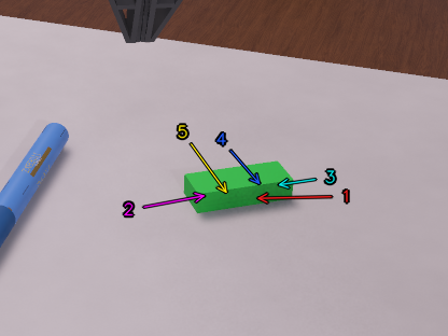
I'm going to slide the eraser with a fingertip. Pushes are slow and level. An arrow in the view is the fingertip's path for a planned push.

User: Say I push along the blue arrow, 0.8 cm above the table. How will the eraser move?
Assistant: It slides, and turns clockwise by about 35° (seen from above).
